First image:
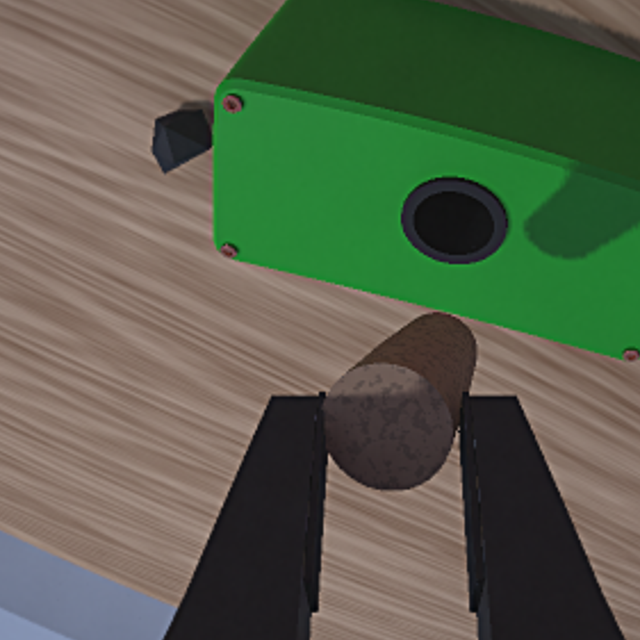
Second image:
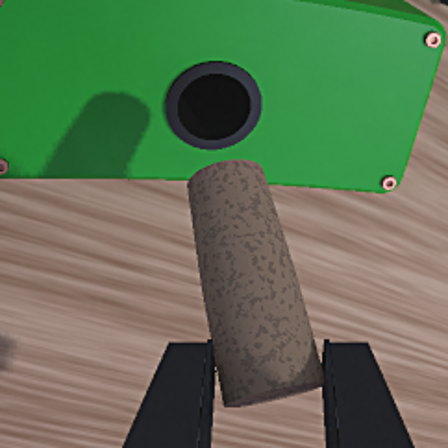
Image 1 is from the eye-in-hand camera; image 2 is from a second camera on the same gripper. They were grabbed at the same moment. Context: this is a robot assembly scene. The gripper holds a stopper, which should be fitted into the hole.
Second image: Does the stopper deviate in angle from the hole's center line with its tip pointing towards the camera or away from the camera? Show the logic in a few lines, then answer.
If it were straight, the stopper would be seen about 30° from end-on
It's seen about 63° from end-on
Its rear end leans 63 - 30 = 33° away from the camera, so its tip points towards the camera
So: Towards
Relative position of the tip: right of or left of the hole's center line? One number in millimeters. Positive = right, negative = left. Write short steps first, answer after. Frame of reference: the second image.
Tip at (225, 179), hole at (214, 107)
Gap along the axis ≈ 40.5 mm
Pushed straight in, it lands at (206, 106)
Its miss has a component of 7.3 px left
Scale that way ≈ 3.83 px/mm
Offset = 7.3 / 3.83 = 1.9 mm
So: -1.9
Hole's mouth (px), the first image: (453, 224)
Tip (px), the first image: (438, 351)
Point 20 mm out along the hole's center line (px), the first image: (442, 280)
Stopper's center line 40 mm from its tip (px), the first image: (393, 416)
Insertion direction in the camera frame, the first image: [0.18, -0.78, 0.60]
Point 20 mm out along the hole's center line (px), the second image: (223, 138)
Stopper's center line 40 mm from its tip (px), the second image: (268, 366)
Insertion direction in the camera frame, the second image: [-0.18, -0.70, 0.69]
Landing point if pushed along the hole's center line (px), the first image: (461, 226)
